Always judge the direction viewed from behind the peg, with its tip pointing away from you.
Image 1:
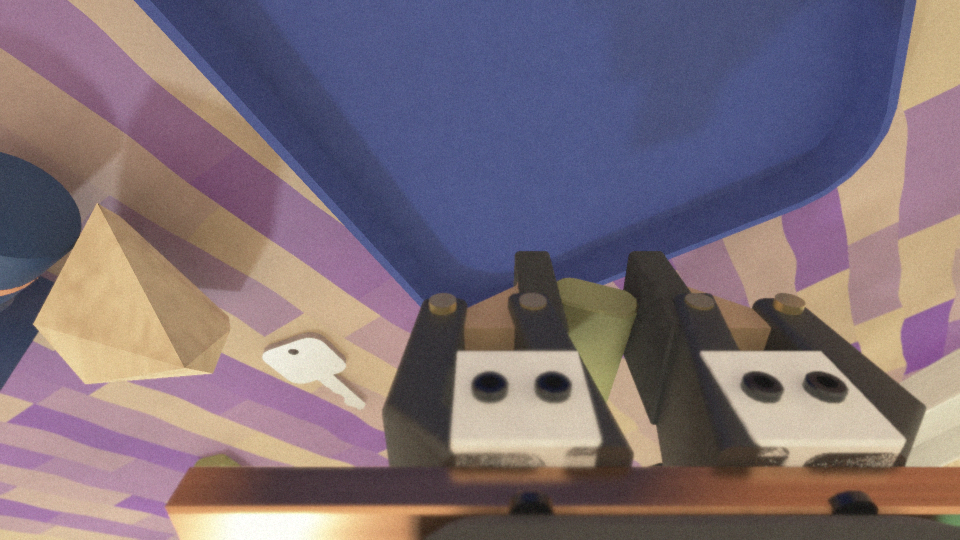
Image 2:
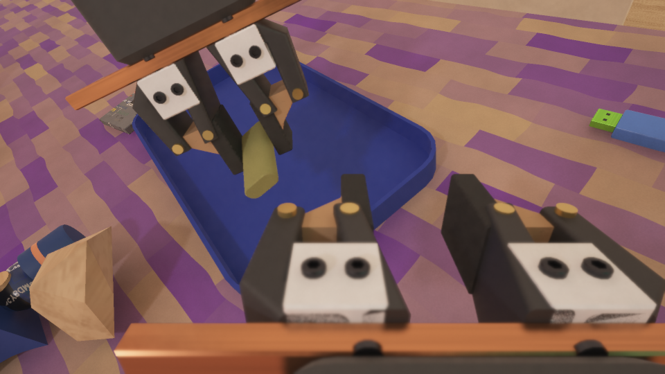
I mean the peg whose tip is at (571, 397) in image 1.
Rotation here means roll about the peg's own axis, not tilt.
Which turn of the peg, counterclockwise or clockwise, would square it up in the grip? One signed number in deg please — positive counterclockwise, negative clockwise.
20

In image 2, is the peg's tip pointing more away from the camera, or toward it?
toward
